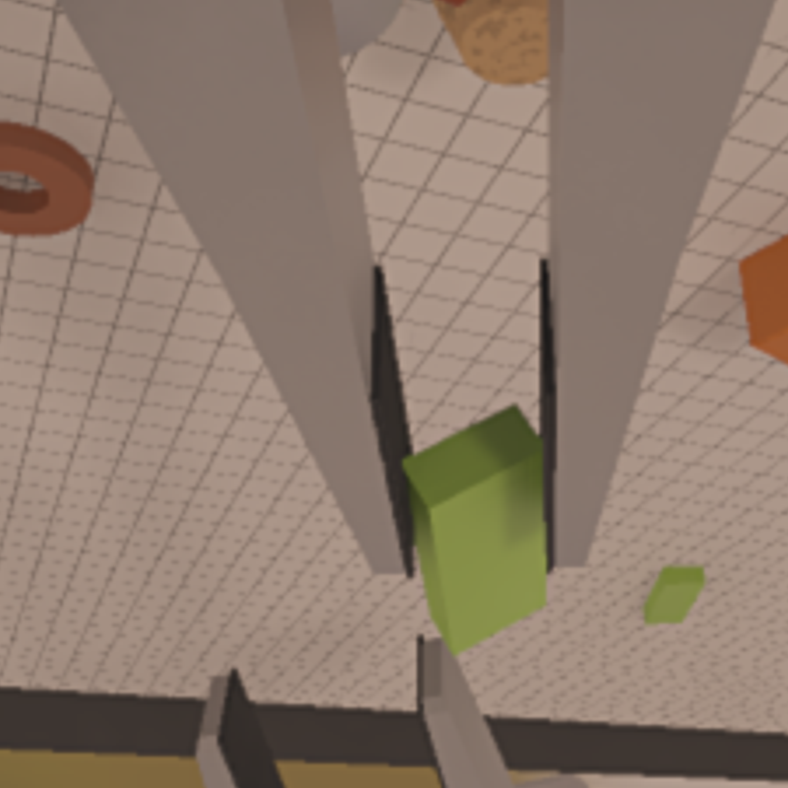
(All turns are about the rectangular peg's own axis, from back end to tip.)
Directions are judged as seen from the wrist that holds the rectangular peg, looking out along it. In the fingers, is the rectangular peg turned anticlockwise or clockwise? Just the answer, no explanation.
anticlockwise
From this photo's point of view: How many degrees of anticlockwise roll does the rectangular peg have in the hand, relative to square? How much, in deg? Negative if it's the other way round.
+28
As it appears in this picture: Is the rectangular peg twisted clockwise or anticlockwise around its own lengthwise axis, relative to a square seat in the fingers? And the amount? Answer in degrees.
anticlockwise, 28°
